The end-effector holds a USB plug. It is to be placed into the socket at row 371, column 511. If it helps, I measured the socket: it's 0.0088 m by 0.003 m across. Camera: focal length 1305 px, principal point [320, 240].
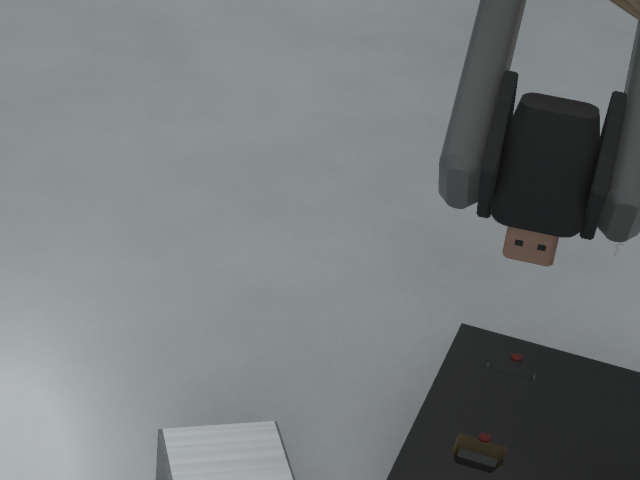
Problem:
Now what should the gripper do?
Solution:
Roll the USB plug 5.2° clockwise, as seen from its back end. Move the USB plug 1.3 mm to the right and 9.1 mm away from the viewer. Then guide it straight in.

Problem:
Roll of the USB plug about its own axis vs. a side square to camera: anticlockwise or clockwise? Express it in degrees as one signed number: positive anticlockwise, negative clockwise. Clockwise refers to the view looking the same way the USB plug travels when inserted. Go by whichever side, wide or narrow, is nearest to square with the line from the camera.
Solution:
-0.4

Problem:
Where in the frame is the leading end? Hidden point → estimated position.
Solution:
[527, 259]

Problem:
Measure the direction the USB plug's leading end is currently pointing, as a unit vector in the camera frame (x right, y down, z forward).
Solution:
[-0.10, 0.86, 0.50]

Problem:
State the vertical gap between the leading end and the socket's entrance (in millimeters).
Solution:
28.3 mm
